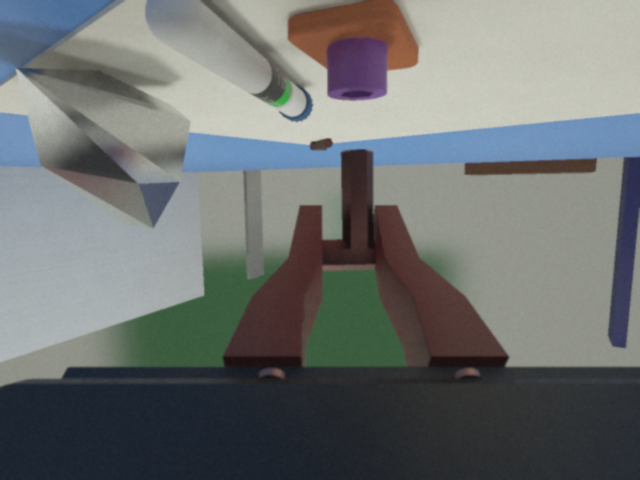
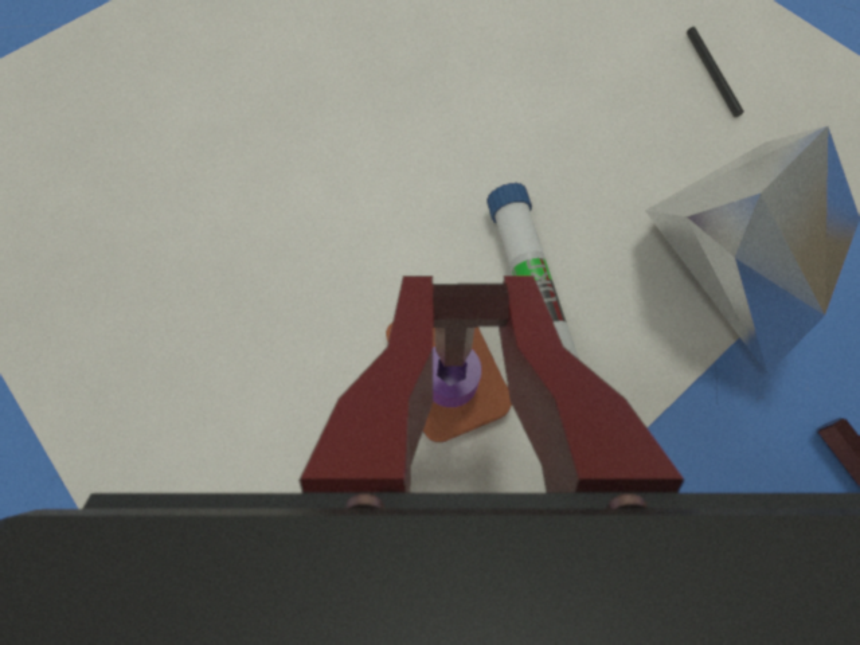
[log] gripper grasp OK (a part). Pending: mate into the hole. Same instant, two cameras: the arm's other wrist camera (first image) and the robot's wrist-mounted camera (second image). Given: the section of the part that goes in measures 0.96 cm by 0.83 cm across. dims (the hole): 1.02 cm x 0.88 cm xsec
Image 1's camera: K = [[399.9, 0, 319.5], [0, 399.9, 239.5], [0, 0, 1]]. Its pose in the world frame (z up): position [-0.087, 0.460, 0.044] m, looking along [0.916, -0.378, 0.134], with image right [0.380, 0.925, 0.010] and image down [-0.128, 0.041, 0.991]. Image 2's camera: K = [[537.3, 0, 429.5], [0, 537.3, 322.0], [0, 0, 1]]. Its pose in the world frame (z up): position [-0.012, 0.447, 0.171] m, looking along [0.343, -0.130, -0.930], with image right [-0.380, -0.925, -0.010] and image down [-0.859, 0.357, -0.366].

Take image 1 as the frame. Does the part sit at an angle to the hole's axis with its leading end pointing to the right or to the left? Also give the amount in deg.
0.7° left
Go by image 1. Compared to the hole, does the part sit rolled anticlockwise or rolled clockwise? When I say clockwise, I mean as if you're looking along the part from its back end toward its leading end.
clockwise
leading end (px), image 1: [357, 150]
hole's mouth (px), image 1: [356, 94]
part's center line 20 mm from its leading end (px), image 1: [357, 218]
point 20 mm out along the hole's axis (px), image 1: [356, 165]
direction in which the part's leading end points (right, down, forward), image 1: [-0.02, -0.99, -0.14]
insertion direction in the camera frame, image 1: [-0.01, -0.99, -0.13]
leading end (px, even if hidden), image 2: [453, 351]
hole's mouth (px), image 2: [451, 369]
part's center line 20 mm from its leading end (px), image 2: [454, 324]
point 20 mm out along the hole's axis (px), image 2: [454, 347]
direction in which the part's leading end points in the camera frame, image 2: [0.02, 0.37, 0.93]
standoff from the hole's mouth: 15.7 mm
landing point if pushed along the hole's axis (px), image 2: [451, 368]
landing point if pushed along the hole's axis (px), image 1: [357, 94]
